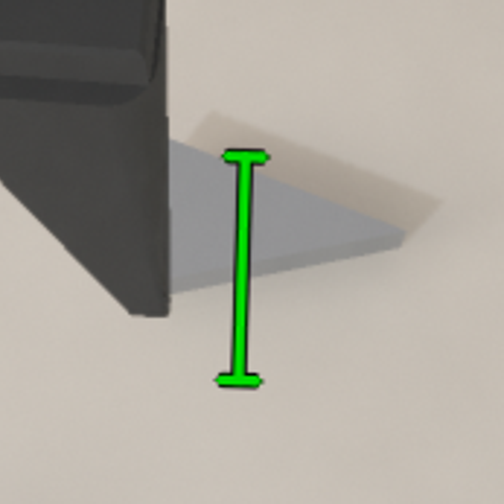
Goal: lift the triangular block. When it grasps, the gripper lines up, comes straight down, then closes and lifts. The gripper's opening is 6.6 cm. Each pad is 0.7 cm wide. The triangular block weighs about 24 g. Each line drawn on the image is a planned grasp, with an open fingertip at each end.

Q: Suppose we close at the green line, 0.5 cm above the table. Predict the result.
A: It's held firmly, and lifts cleanly.
